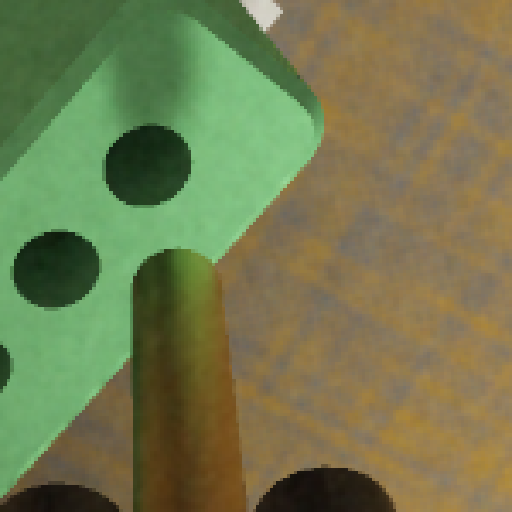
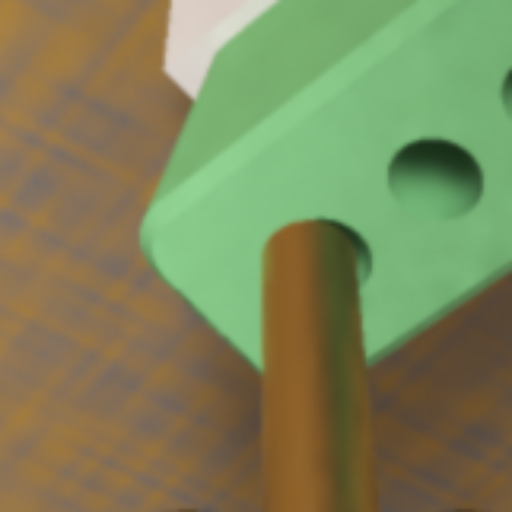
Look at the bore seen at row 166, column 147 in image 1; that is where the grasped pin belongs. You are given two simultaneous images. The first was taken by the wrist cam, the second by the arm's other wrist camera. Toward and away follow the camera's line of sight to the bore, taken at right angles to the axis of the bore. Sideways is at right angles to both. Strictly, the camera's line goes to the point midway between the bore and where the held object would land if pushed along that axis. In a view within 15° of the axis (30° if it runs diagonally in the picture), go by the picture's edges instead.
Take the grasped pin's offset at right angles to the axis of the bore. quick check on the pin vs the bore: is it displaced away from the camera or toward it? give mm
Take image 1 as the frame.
away from the camera, 8.4 mm

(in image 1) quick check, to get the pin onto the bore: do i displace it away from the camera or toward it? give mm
toward the camera, 8.4 mm

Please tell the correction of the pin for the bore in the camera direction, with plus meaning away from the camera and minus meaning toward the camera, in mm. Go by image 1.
-8.4 mm

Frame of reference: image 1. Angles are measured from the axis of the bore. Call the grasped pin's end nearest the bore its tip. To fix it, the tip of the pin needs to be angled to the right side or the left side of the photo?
It needs to be angled to the left side.

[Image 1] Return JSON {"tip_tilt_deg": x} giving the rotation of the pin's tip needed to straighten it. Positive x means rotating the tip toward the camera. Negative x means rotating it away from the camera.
{"tip_tilt_deg": 4}

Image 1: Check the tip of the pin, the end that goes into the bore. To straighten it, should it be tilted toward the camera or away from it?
Toward the camera

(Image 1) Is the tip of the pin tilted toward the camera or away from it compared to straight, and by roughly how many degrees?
Away from the camera, 4°
